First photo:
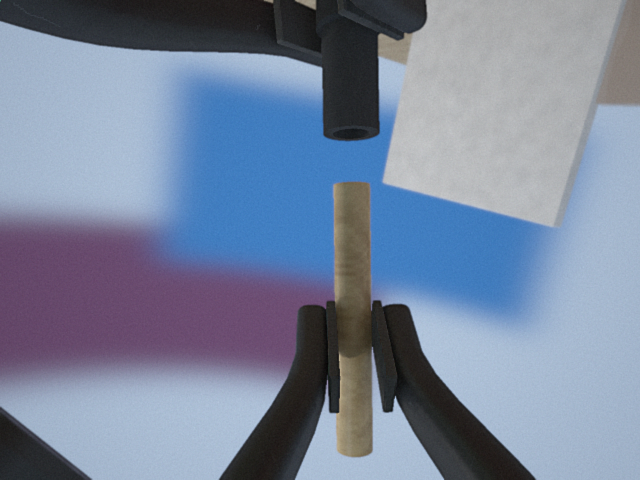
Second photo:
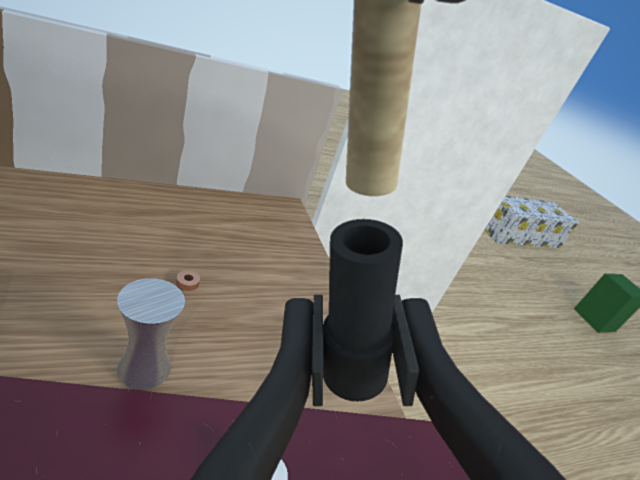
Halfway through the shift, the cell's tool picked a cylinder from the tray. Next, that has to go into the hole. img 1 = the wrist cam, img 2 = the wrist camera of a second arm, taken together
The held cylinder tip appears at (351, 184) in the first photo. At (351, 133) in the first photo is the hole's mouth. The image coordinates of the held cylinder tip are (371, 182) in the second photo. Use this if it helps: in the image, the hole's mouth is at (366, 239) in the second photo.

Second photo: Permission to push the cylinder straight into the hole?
Yes. It's lined up and straight, so guide it straight in.
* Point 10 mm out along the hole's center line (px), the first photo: (351, 169)
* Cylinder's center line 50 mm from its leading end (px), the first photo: (353, 363)
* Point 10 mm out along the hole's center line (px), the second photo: (369, 200)
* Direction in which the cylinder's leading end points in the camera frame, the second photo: [0.00, 0.78, 0.63]
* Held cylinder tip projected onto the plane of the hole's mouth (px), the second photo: (366, 239)
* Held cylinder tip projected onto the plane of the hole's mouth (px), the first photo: (351, 134)
